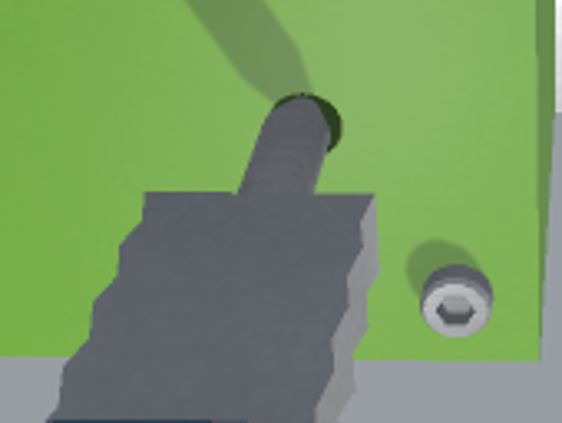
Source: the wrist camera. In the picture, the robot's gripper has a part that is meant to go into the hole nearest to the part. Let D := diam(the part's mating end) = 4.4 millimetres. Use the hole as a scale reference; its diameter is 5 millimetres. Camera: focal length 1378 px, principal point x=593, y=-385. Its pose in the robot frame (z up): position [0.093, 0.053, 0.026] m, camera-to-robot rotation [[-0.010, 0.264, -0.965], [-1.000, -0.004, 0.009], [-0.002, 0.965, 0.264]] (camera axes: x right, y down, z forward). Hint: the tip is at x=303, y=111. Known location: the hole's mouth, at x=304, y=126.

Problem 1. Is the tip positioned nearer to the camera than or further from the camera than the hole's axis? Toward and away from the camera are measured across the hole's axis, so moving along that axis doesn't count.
nearer
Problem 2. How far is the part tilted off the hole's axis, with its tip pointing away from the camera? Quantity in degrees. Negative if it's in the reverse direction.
-2
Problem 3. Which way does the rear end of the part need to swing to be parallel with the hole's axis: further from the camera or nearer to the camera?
nearer
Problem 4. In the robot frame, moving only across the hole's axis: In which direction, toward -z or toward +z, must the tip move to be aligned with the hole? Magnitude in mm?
1.3 mm +z
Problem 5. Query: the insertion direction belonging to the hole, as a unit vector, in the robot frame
[-1.00, 0.00, 0.00]
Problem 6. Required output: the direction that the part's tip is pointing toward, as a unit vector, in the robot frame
[-1.00, 0.00, -0.04]
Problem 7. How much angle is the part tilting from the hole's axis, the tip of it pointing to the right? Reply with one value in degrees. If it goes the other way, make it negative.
-1
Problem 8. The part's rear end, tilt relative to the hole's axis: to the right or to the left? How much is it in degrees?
1° right
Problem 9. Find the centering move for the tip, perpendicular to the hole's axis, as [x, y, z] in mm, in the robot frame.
[0.0, 0.0, 1.3]
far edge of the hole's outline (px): x=294, y=156
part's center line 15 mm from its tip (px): x=244, y=287
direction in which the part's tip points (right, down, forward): [0.01, -0.30, 0.95]
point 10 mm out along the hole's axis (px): x=268, y=232
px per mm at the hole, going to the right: 15.4
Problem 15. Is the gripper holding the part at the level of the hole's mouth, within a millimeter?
yes
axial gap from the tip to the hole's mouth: 0.2 mm
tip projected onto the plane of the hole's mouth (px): x=303, y=109
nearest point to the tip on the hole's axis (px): x=304, y=128
